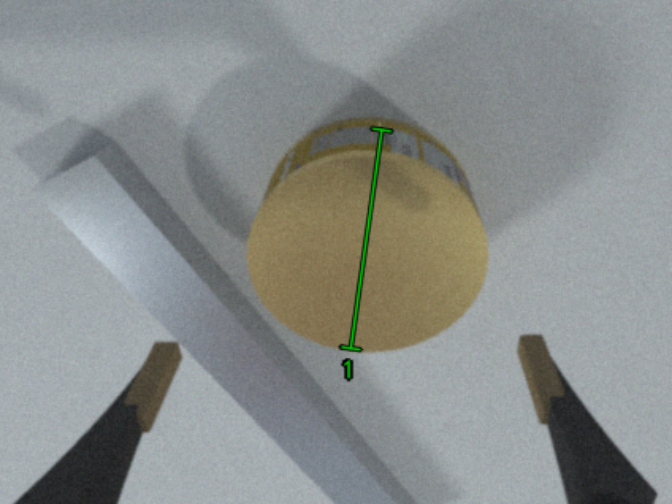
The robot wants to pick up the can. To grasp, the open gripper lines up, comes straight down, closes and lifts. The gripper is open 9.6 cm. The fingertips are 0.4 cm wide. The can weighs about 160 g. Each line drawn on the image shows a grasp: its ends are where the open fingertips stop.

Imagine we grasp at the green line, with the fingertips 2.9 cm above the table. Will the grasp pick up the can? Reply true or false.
true
